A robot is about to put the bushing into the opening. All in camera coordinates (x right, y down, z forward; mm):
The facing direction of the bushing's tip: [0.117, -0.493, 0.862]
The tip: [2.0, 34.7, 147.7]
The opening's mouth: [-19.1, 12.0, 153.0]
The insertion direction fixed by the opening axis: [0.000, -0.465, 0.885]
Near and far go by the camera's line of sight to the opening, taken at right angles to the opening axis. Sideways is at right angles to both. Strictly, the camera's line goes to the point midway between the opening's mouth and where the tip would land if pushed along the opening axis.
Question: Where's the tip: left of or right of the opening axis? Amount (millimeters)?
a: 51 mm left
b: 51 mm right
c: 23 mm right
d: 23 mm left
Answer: c
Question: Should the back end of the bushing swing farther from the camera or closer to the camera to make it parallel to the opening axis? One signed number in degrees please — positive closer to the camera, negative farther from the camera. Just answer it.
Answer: +3
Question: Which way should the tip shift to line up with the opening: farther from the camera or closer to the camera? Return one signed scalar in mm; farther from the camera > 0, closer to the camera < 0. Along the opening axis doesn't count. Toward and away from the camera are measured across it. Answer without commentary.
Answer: -16
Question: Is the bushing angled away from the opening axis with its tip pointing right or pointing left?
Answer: Right
